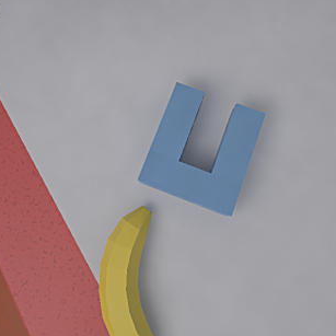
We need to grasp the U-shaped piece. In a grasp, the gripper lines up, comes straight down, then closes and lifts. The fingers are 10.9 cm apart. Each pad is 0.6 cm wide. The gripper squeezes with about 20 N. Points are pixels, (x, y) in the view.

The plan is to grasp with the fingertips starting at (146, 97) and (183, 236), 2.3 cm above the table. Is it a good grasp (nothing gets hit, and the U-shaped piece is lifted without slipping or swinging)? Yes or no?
No
